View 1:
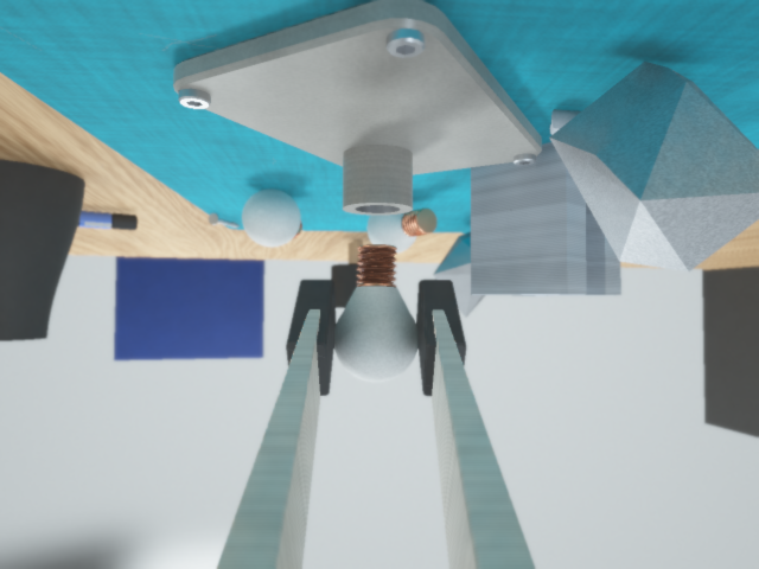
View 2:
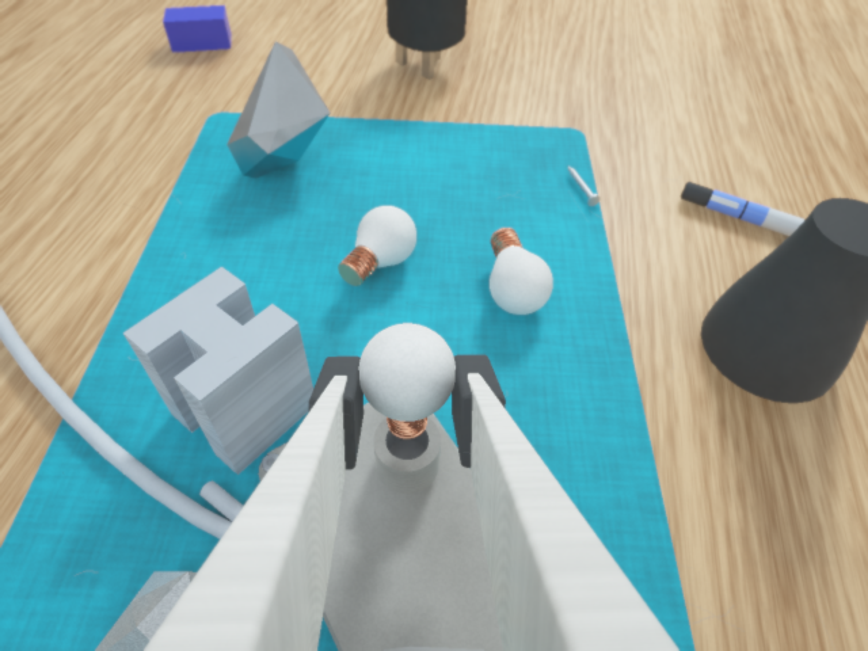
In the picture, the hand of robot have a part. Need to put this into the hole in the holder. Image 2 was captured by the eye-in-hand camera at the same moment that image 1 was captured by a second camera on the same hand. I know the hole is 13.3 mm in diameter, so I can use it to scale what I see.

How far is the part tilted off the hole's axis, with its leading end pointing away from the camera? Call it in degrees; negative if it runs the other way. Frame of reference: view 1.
3
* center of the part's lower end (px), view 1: x=377, y=246
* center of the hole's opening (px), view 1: x=377, y=209
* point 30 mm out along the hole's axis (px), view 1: x=377, y=311
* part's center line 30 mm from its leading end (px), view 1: x=376, y=350
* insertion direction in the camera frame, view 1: [0.00, -1.00, 0.04]
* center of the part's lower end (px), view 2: x=406, y=421
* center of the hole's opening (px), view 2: x=407, y=440
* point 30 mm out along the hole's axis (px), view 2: x=406, y=385
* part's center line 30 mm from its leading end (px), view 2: x=407, y=365
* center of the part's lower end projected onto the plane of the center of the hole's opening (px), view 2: x=407, y=439
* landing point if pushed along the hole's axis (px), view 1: x=377, y=209

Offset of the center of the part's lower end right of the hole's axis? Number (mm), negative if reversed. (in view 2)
0.0
